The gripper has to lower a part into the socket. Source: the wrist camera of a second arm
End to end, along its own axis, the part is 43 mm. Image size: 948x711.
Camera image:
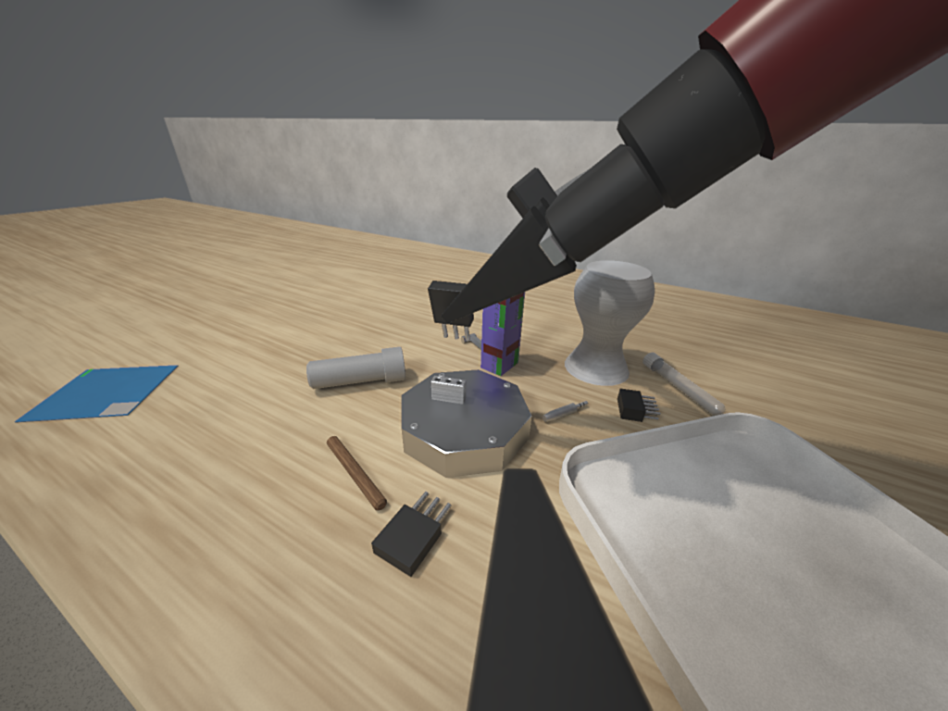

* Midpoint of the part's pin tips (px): [456, 338]
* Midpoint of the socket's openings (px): [448, 380]
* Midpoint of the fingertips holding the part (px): [449, 313]
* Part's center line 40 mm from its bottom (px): [449, 289]
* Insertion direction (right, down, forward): [-0.02, 0.86, 0.51]
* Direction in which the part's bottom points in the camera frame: [0.08, 0.72, 0.69]
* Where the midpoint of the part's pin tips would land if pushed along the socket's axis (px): [456, 374]
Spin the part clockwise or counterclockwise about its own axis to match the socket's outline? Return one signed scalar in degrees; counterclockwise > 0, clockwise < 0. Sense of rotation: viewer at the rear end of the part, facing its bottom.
4
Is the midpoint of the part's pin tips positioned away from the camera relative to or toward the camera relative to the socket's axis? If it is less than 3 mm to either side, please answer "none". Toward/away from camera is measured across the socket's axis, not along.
Away
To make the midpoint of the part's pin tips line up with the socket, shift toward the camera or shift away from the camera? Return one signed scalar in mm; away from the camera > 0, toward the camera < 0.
-7.3
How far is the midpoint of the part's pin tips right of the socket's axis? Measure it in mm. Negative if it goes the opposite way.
6.1
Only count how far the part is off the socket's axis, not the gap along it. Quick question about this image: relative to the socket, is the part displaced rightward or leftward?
It's displaced rightward.
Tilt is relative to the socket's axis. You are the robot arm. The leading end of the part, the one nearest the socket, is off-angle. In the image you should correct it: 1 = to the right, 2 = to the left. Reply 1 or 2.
2
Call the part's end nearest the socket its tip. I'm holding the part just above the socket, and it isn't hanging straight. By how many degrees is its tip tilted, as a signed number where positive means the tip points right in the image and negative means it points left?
7°
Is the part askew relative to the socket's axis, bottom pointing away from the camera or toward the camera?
Away
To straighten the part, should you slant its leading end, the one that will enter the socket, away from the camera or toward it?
toward
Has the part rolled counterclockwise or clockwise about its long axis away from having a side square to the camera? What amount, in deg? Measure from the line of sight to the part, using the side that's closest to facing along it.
Clockwise, 24 degrees
